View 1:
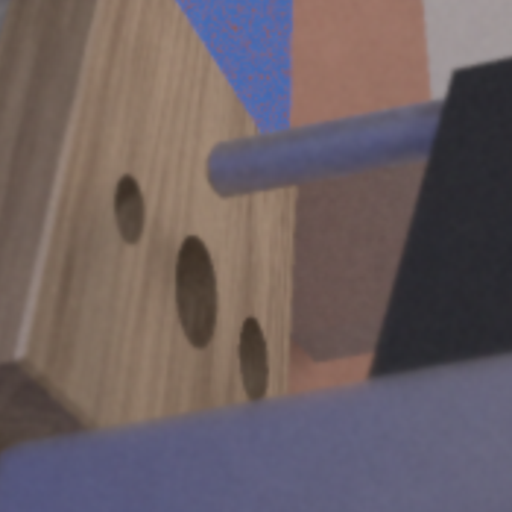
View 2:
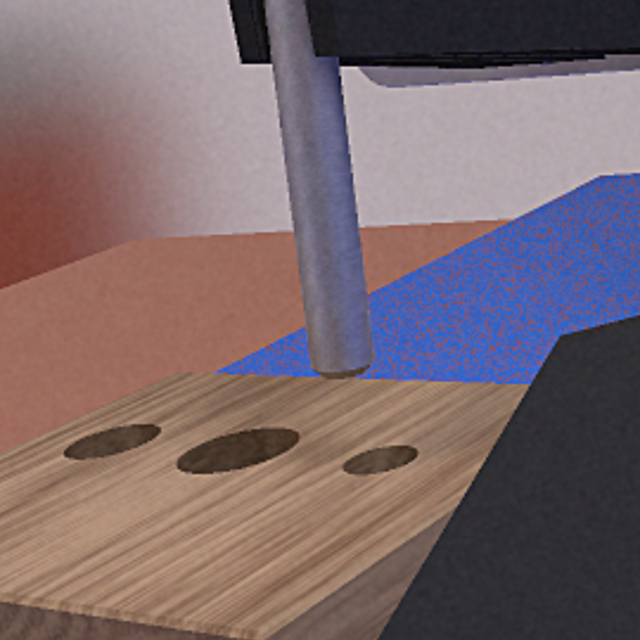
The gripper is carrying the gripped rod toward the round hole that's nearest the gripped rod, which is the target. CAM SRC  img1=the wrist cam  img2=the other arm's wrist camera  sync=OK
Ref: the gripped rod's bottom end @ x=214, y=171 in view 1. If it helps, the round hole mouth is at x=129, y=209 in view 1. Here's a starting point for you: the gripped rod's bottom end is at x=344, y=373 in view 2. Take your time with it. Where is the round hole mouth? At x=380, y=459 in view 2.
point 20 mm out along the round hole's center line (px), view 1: x=288, y=176
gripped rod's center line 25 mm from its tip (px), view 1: x=411, y=133
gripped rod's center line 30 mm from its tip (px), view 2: x=307, y=76
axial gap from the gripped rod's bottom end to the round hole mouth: 10.4 mm
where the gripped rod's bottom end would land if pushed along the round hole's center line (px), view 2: x=363, y=470
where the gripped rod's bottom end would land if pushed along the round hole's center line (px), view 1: x=133, y=188

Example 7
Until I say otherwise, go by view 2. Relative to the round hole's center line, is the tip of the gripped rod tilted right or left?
left

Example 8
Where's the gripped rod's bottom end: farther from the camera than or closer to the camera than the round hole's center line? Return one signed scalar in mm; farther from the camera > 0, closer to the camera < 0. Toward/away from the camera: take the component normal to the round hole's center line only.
-2.0

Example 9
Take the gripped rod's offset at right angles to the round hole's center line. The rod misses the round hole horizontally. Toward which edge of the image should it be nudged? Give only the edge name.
right

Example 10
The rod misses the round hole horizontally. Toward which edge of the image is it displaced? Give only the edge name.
left
